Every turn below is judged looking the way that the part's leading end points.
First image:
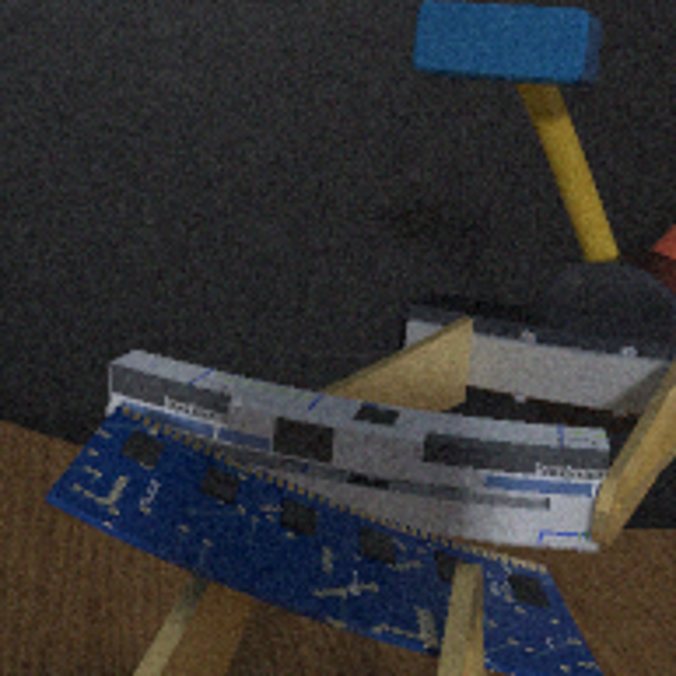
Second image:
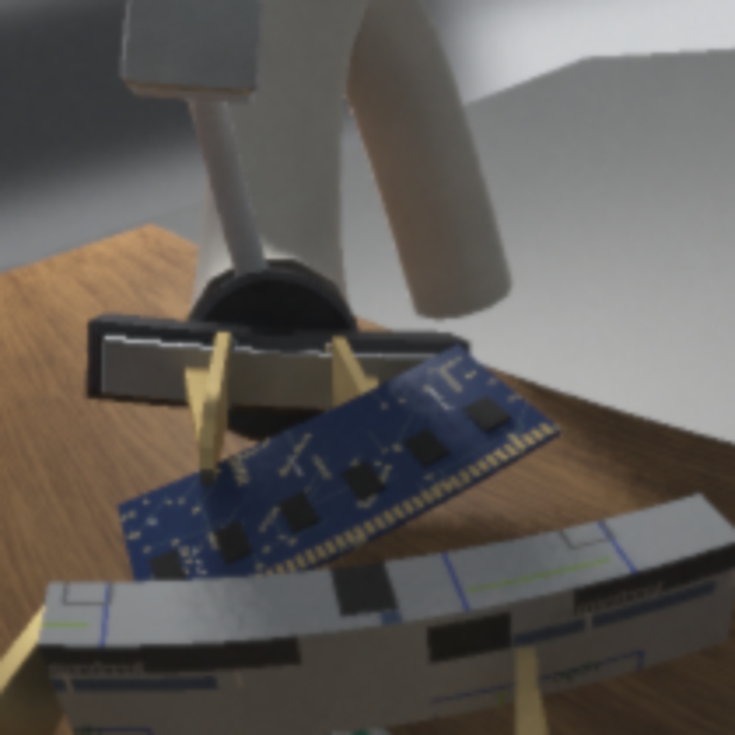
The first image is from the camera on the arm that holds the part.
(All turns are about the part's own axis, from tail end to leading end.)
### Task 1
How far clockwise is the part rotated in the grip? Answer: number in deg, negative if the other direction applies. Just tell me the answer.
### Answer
24.6

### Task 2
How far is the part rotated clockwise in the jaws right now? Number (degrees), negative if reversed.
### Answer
24.6
